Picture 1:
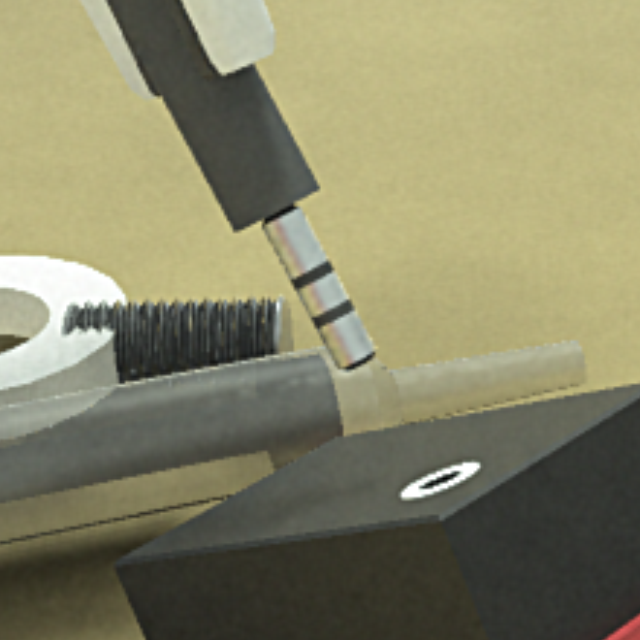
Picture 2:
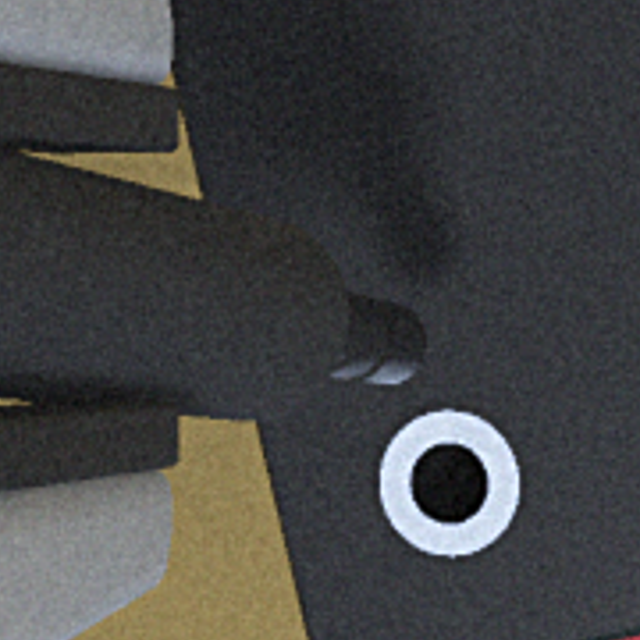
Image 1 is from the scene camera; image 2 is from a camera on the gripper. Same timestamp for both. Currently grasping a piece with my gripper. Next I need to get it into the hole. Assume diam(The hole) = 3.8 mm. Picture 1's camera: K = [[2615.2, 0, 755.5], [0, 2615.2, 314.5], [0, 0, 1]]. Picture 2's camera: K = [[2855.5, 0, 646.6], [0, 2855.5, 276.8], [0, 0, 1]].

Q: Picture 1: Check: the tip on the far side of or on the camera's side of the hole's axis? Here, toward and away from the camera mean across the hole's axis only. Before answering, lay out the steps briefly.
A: Picture 1: tip at [360, 364], hole at [439, 481]
Picture 2: tip at [392, 344], hole at [449, 483]
Let g be the gap along the axis, d the offset away from picture 1's camera, and s the offset to the right in picture 1
s ≈ -2.4 mm
In picture 1 it looks 11.1 mm out along the axis: 0.98 g + 0.2 d = 11.1
In picture 2 it looks -6.3 mm across the axis (down is positive): -0.75 d + 0.66 s = -6.3
Solving: g = 10.0 mm, d = 6.3 mm
Final answer: far side
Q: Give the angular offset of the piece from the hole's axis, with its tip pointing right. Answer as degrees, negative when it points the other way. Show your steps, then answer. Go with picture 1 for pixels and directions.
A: Tip at [360, 364]
20 mm back along its center line: [241, 144]
If it were straight, that would be at [266, 133]
The difference has a component of 27.2 px left
At about 12.72 px/mm, that's 27.2 / 12.72 = 2.1 mm
Its tail end leans asin(2.1 / 20) = 6° that way, so its tip points right
Final answer: 6
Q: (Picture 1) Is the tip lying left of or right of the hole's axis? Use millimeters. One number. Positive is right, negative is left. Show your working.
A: Tip at [360, 364], hole at [439, 481]
Gap along the axis ≈ 10.1 mm
Pushed straight in, it lands at [406, 478]
Its miss has a component of 30.4 px left
Scale that way ≈ 12.56 px/mm
Offset = 30.4 / 12.56 = 2.4 mm
Final answer: -2.4
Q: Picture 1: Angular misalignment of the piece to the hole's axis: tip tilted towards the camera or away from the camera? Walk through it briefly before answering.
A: If it were straight, the piece would be seen about 82° from end-on
It's seen about 85° from end-on
Its tail end leans 85 - 82 = 3° away from the camera, so its tip points towards the camera
Final answer: towards
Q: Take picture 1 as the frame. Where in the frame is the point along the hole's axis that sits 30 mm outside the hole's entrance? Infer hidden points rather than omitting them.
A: [298, 127]
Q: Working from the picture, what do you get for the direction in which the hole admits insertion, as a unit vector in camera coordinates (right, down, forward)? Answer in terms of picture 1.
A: [0.34, 0.92, 0.18]
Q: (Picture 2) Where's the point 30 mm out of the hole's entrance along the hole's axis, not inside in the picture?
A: [210, 550]
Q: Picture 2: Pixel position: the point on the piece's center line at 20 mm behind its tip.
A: [184, 307]
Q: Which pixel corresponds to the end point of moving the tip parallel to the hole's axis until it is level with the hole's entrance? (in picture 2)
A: [459, 336]
